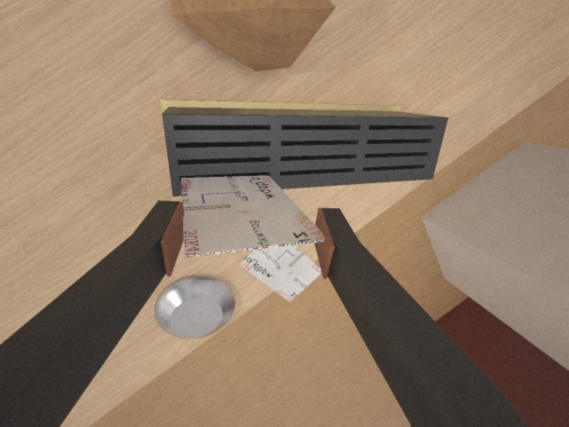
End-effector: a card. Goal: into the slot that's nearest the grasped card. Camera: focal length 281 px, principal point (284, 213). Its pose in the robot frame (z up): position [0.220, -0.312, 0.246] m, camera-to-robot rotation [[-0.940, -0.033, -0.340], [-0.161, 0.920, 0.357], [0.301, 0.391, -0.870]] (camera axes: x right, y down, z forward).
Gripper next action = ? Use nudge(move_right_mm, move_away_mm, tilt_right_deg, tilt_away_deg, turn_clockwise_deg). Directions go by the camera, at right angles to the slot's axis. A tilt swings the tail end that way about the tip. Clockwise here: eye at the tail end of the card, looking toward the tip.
nudge(0.2, -0.4, -1, -2, -2)

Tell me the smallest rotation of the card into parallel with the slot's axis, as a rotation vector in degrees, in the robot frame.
[1, 2, 0]

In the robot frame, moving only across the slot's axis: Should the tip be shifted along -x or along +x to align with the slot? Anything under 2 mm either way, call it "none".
none

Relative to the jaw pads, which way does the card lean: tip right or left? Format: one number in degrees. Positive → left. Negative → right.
14

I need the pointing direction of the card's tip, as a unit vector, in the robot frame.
[0.03, -0.02, -1.00]

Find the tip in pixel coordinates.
(227, 177)

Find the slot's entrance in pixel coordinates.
(226, 176)

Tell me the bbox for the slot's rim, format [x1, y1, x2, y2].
[179, 171, 270, 181]

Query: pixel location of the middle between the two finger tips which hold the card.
(251, 220)

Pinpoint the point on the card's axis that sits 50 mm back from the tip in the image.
(243, 208)

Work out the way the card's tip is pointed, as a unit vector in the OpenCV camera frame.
[-0.33, -0.41, 0.85]

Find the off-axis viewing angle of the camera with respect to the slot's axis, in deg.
17°

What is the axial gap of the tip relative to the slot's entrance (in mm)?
1 mm

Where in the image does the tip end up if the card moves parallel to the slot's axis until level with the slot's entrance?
(226, 176)

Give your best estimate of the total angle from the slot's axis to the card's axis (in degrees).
2°
